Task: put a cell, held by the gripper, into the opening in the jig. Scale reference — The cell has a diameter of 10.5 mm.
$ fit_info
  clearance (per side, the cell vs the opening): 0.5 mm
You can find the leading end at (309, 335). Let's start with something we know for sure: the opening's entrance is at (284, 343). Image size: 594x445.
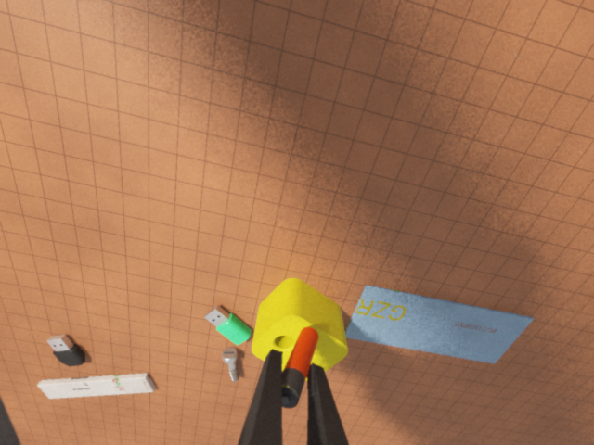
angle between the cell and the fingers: 20.9°

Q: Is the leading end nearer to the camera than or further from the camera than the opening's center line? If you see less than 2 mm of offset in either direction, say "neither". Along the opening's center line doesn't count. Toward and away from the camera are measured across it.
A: nearer
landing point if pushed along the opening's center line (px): (309, 326)
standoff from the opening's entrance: 6.2 mm

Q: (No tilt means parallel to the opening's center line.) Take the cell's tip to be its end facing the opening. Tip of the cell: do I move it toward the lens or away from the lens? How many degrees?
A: Toward the lens, 16.2°

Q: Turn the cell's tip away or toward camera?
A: toward
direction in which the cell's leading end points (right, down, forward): [0.26, -0.19, 0.95]
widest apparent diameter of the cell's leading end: 19 px
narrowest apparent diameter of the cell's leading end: 16 px
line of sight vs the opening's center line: 50.5°
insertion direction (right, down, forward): [0.02, -0.47, 0.88]

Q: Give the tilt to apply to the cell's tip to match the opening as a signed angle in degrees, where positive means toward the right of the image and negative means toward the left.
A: -14.4°

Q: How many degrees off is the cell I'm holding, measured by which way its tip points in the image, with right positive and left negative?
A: 14.4°
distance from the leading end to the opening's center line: 20.1 mm
